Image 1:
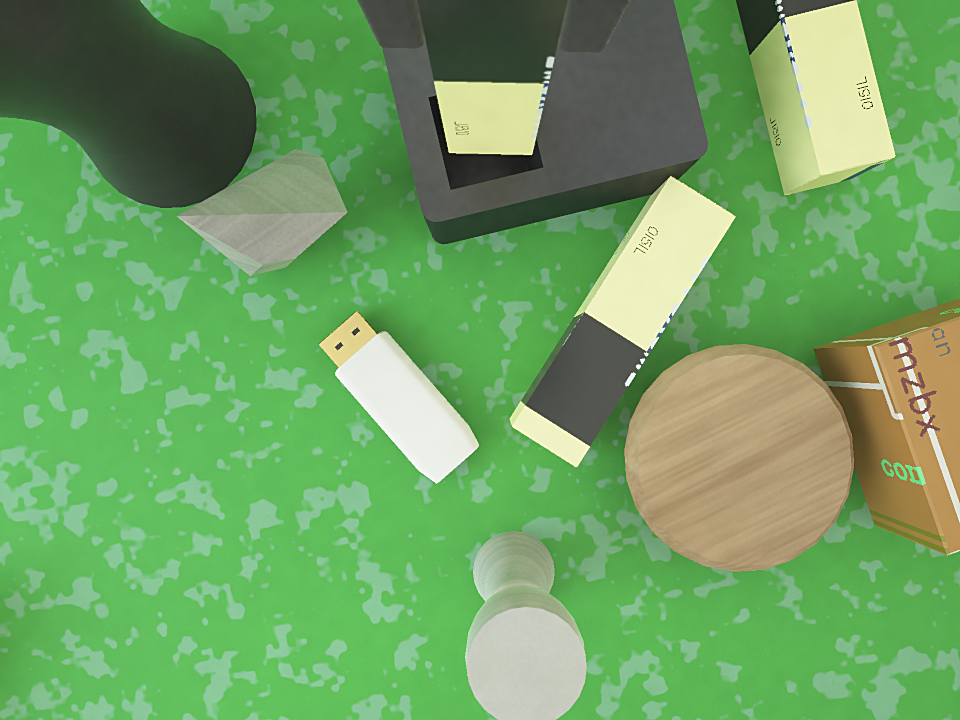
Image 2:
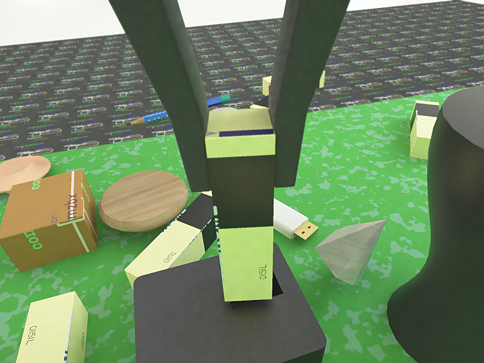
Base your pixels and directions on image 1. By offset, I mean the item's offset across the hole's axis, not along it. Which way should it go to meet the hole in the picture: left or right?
Left
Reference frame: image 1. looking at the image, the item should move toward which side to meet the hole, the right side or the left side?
the left side
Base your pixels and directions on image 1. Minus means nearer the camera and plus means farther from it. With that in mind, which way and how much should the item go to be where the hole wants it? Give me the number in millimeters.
-3.4 mm
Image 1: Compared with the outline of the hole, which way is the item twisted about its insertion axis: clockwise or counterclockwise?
It's twisted clockwise.
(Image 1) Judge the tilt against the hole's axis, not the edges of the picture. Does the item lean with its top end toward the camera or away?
toward
